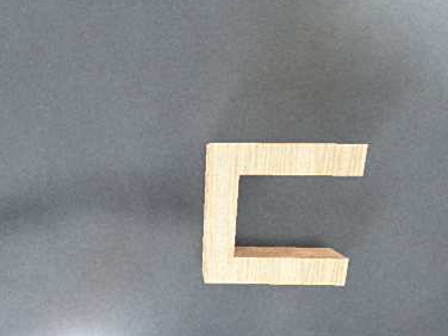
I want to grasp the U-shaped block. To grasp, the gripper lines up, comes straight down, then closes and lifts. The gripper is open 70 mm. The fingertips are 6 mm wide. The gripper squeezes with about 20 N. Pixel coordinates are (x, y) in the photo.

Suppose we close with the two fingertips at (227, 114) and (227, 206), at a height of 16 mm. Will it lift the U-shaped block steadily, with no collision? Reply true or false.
false
